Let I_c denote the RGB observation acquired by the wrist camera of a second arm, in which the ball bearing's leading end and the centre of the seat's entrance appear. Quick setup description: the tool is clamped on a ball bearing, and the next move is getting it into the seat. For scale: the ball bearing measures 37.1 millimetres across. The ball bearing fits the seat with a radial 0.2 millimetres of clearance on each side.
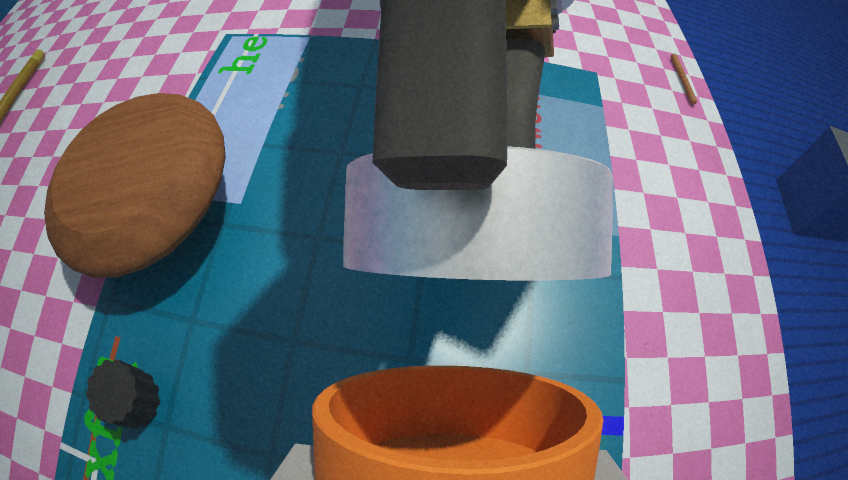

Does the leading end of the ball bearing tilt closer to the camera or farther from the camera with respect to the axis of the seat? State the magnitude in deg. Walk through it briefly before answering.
If it were straight, the ball bearing would be seen about 87° from end-on
It's seen about 87° from end-on
Its tail end leans 87 - 87 = 0°
Answer: 0°
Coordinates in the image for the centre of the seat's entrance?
[458, 402]
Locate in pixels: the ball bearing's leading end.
[476, 269]
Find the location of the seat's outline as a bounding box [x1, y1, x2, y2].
[329, 368, 586, 460]
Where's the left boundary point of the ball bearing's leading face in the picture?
[348, 264]
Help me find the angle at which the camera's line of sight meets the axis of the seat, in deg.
70
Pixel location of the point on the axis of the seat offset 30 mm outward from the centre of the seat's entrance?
[466, 196]
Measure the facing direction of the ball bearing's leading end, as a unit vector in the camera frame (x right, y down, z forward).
[-0.03, 1.00, 0.00]
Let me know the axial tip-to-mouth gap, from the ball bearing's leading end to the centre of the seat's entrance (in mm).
19.8
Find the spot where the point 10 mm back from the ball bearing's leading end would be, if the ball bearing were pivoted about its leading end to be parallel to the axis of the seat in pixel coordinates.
[478, 197]
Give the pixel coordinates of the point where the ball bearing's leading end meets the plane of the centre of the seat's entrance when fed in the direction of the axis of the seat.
[470, 403]
